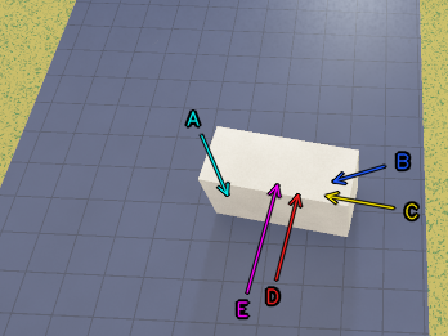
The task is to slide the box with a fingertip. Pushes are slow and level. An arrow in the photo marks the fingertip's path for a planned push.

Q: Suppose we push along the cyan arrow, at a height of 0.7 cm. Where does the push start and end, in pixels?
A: From [201, 135] to [227, 194]

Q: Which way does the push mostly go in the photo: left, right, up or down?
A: down

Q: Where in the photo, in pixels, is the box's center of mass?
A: [284, 183]

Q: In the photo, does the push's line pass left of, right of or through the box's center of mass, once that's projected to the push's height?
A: Left of it

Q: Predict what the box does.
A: It slides, and turns counterclockwise by about 20° (seen from above).
